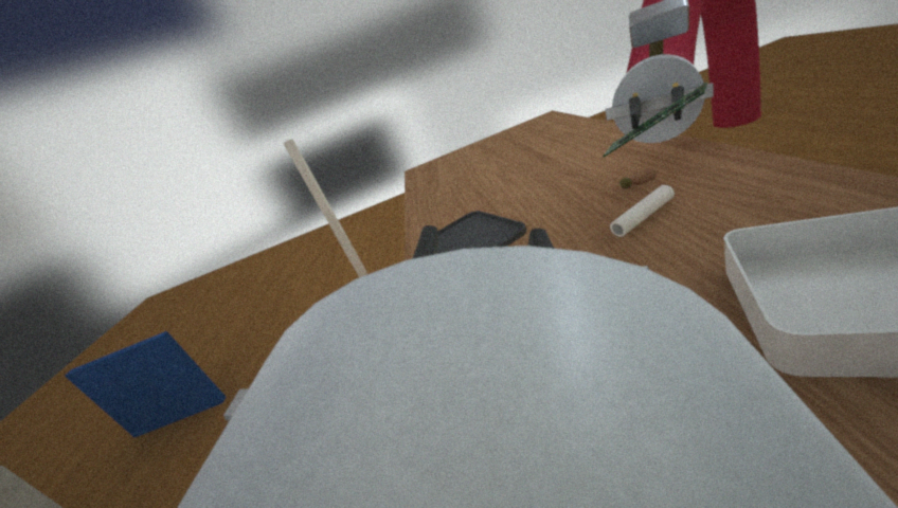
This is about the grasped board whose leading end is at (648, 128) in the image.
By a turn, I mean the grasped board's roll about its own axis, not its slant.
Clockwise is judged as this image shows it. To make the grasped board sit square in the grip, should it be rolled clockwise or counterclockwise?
clockwise
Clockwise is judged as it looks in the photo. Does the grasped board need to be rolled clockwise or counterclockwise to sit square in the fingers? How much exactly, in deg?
26° clockwise
